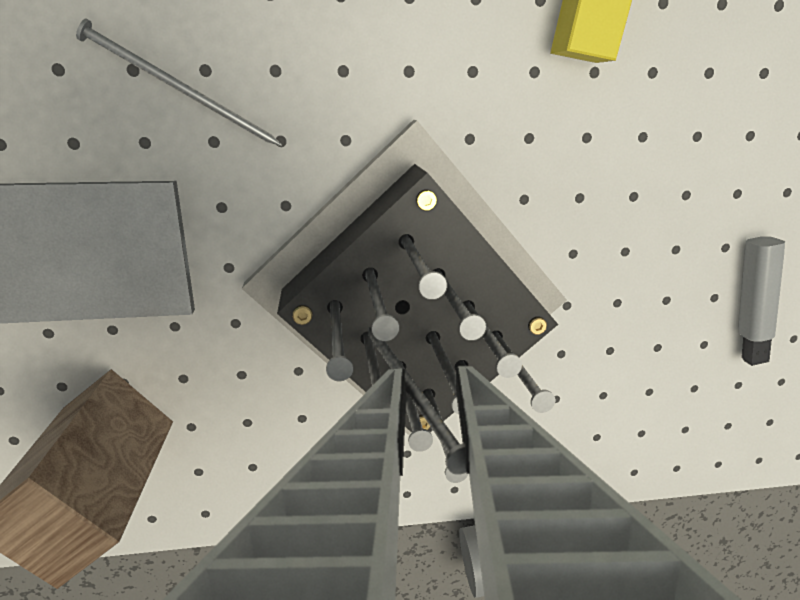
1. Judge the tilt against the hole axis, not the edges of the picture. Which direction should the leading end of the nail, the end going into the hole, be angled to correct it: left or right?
right
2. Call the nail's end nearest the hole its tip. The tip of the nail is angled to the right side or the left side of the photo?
It is angled to the left side.
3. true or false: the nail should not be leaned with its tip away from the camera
false
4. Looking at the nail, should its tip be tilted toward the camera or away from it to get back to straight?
away
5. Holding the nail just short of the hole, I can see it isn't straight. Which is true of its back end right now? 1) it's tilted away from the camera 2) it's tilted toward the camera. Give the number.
1
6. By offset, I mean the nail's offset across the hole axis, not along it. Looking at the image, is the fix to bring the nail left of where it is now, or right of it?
The fix is to bring it right.
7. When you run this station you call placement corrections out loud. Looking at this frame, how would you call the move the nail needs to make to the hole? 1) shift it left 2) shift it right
2
